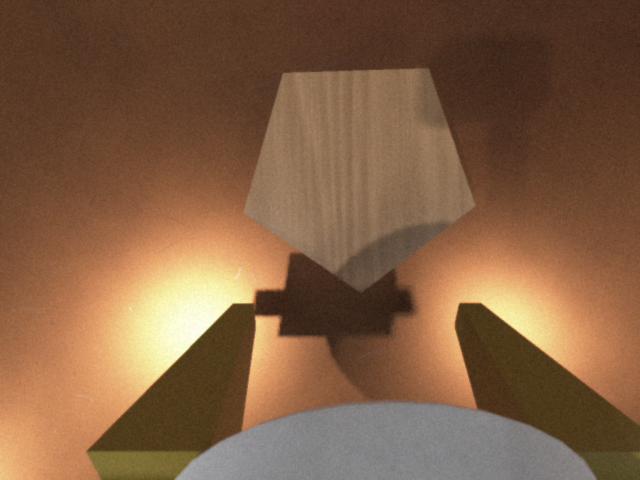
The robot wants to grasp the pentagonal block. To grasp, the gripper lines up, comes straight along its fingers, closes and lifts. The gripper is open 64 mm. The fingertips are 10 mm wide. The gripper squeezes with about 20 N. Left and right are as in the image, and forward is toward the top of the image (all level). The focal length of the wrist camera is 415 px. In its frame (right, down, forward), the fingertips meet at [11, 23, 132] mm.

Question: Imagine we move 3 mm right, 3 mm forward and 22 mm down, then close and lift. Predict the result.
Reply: A finger catches its edge, and pushes it aside.
